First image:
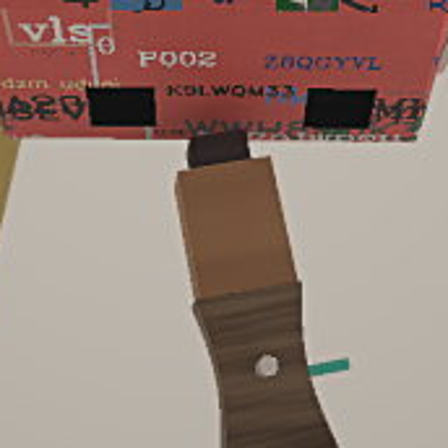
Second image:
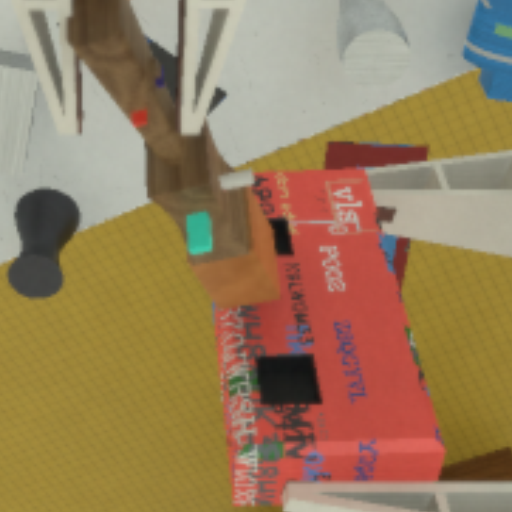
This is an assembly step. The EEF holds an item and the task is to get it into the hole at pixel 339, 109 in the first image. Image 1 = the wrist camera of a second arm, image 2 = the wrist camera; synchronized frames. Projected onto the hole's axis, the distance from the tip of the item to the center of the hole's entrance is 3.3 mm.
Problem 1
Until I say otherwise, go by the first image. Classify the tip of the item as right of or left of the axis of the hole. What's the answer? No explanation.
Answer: Left
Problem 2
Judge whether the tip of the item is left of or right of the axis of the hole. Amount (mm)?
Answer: Left, 19 mm
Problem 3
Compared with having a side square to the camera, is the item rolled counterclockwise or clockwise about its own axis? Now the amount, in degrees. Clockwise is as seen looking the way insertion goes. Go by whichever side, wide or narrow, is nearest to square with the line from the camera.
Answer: Clockwise, 7.6°
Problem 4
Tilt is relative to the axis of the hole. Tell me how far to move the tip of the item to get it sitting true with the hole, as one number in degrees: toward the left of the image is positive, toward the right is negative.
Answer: -9.8°
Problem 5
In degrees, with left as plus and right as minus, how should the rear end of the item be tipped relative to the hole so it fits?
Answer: +9.8°
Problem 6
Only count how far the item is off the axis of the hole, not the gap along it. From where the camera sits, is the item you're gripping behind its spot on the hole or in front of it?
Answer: Behind
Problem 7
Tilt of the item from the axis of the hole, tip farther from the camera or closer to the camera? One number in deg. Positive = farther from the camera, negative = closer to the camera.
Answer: -20.2
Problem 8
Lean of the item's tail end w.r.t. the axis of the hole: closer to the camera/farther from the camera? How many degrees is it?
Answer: Farther, 20.2°
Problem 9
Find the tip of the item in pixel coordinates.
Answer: (214, 140)
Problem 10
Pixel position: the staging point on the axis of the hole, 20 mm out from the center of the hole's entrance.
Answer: (350, 225)
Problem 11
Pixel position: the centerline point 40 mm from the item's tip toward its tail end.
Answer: (269, 416)
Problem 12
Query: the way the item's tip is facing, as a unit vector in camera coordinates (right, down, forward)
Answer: [-0.18, -0.91, 0.37]
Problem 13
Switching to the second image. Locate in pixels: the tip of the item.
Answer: (253, 282)
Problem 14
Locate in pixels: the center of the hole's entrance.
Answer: (287, 379)
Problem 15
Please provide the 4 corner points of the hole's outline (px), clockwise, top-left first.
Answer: (255, 356), (311, 354), (321, 402), (262, 404)
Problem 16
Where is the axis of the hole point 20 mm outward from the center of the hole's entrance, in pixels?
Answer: (295, 303)
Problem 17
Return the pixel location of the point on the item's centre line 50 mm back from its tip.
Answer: (166, 132)
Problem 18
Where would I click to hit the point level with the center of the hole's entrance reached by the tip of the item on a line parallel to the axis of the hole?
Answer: (252, 293)
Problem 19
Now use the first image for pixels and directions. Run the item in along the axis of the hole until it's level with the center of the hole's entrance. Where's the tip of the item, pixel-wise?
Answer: (214, 122)
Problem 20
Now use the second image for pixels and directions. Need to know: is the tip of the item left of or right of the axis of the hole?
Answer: Left
